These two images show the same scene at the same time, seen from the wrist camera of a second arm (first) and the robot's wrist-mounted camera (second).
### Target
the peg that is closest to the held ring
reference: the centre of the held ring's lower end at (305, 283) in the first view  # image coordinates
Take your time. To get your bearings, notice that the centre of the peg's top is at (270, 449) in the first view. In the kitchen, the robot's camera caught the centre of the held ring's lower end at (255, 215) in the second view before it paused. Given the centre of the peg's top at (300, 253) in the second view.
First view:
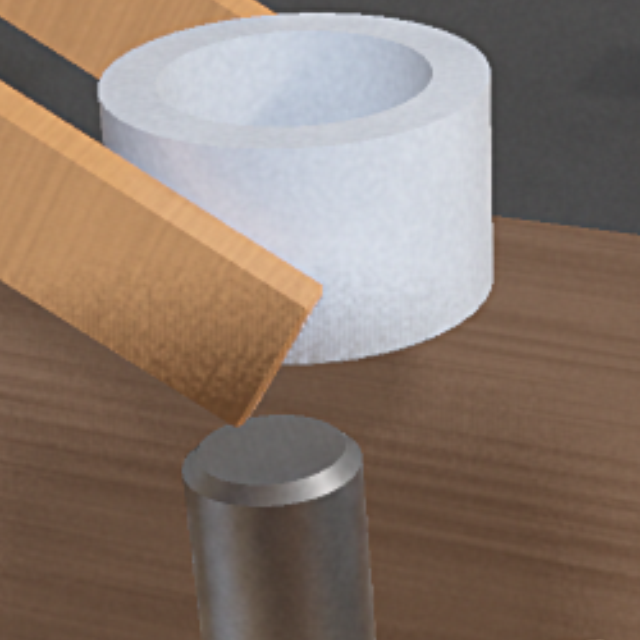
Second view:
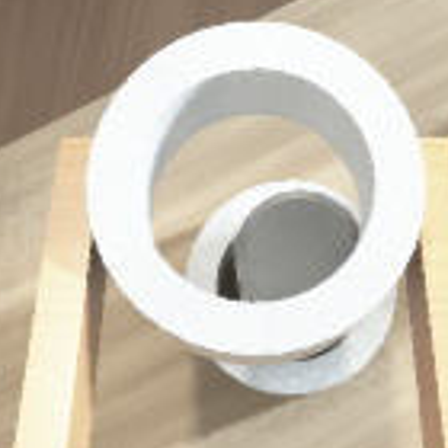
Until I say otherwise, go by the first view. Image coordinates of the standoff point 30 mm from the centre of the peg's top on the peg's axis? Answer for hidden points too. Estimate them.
(241, 134)

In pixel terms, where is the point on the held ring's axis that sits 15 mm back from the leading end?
(296, 124)

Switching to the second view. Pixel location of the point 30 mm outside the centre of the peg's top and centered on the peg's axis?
(311, 219)

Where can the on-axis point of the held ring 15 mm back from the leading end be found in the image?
(255, 190)

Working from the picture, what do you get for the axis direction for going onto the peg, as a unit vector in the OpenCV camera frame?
[0.00, 0.23, 0.97]

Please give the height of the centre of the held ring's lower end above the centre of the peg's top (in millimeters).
14.0 mm

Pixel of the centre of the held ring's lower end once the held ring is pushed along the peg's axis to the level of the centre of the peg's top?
(255, 231)

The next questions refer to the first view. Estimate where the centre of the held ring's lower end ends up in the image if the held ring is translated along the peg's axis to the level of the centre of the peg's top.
(317, 423)

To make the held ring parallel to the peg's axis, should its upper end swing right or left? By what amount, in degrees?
Left, 1 degree

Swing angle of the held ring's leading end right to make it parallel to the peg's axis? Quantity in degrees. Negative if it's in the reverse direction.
1

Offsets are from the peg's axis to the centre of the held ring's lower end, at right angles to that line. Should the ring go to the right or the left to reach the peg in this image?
The left

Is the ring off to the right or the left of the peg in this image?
The right

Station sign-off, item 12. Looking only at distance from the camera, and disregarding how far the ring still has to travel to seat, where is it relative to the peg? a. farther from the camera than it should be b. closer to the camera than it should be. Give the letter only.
a
